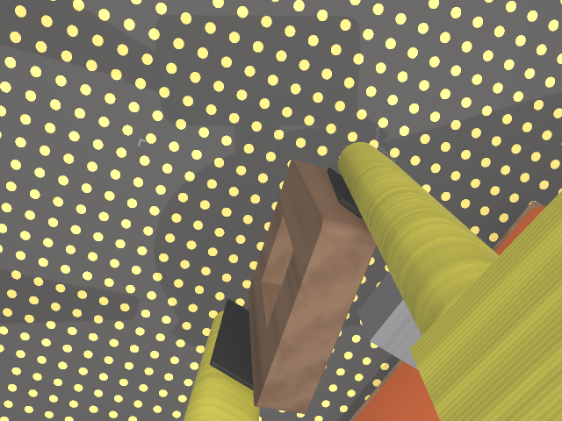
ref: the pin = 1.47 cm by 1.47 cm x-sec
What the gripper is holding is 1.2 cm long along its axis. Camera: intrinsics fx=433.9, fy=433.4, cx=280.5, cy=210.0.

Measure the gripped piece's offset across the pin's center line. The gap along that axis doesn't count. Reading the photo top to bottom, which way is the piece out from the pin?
Toward the bottom
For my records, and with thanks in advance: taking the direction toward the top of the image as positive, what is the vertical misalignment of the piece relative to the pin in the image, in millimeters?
-2.3 mm
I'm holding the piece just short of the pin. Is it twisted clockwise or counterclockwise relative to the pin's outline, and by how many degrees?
Clockwise, 4 degrees.
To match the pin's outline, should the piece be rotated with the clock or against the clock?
against
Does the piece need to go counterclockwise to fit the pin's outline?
Yes
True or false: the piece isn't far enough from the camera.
False
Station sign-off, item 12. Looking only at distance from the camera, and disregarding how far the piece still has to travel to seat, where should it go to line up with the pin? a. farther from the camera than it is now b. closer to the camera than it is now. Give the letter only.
b
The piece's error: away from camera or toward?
Away from the camera.
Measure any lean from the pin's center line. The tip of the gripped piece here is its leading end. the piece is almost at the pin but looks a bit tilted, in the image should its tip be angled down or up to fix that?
its tip should be angled down.
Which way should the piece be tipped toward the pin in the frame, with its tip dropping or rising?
dropping
